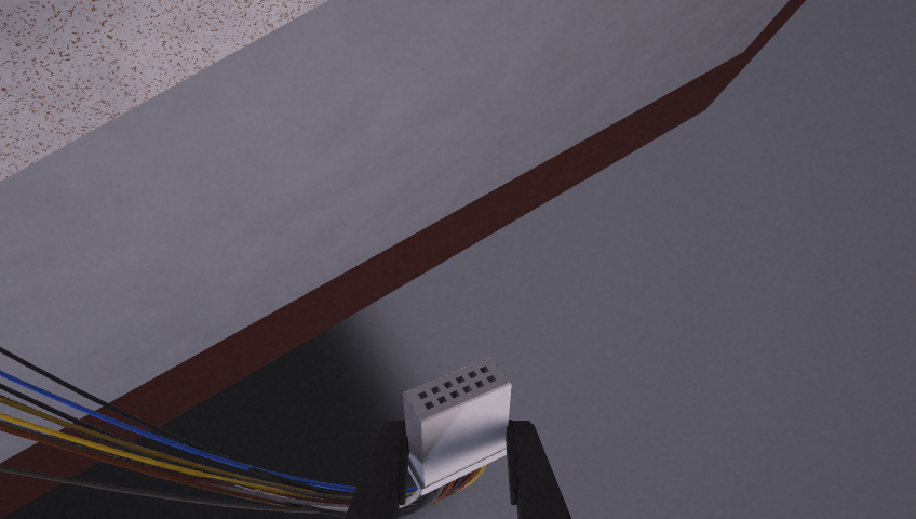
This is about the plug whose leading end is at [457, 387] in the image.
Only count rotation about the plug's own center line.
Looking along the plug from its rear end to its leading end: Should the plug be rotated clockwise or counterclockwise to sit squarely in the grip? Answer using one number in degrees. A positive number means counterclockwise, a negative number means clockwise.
+28.5
